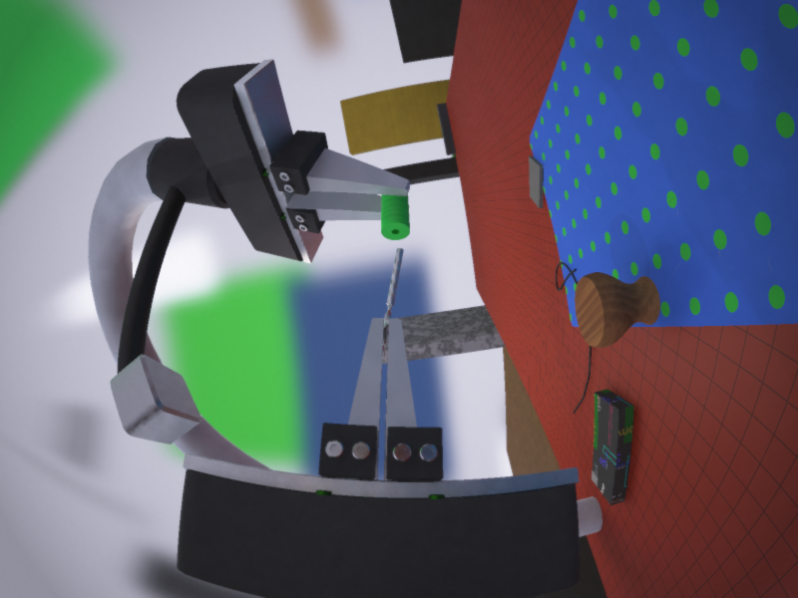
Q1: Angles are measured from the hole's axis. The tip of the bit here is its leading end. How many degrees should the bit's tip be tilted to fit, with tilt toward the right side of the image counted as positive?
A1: -12°

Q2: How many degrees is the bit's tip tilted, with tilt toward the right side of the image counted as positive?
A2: 12°

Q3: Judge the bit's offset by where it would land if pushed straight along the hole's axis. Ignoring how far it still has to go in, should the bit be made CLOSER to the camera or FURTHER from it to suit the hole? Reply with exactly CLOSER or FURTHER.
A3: FURTHER

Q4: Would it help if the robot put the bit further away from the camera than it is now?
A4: Yes

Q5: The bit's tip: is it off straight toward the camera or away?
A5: Toward, by 18°.

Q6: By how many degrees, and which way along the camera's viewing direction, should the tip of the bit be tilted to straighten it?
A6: 18° away from the camera

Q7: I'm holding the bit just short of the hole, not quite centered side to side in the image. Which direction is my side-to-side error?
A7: Rightward.
